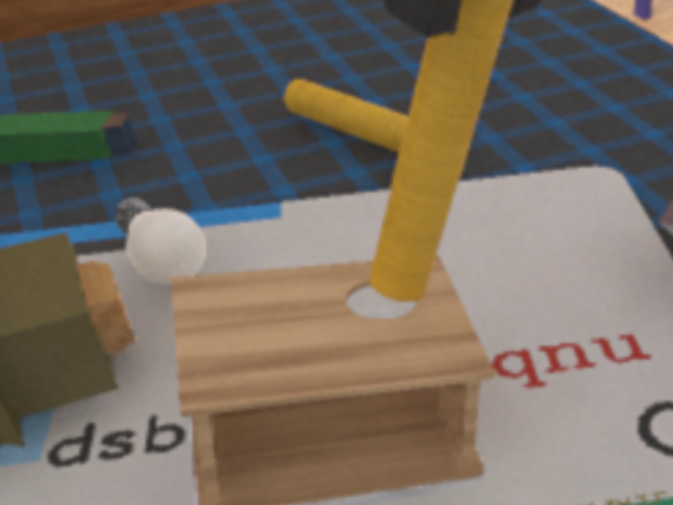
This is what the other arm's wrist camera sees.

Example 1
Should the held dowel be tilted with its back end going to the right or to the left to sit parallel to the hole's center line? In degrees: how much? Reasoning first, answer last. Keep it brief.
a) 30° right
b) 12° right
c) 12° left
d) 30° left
Tip at [397, 284]
50 mm back along its center line: [454, 76]
If it were straight, that would be at [400, 64]
The difference has a component of 53.5 px to the right
At about 5.18 px/mm, that's 53.5 / 5.18 = 10.3 mm
Its back end leans asin(10.3 / 50) = 12° that way, so its tip points to the left
=> c
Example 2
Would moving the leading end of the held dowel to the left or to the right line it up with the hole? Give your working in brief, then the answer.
Tip at [397, 284], hole at [381, 299]
Gap along the axis ≈ 7.1 mm
Pushed straight in, it lands at [397, 310]
Its miss has a component of 16.1 px to the right
Scale that way ≈ 4.29 px/mm
Offset = 16.1 / 4.29 = 3.8 mm
=> Left
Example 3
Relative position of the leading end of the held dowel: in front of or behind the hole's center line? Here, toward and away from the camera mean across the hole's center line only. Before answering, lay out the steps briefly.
Tip at [397, 284], hole at [381, 299]
Gap along the axis ≈ 7.1 mm
Pushed straight in, it lands at [397, 310]
Its miss has a component of 10.7 px toward the viewer
Scale that way ≈ 2.38 px/mm
Offset = 10.7 / 2.38 = 4.5 mm
=> In front
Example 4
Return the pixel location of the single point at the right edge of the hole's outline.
[416, 299]
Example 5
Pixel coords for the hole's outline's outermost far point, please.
[381, 280]
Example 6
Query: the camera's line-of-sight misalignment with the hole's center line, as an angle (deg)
57°
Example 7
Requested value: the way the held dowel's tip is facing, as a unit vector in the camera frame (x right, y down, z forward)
[-0.29, 0.72, 0.63]
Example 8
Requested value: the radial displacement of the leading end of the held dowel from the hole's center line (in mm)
5.8 mm
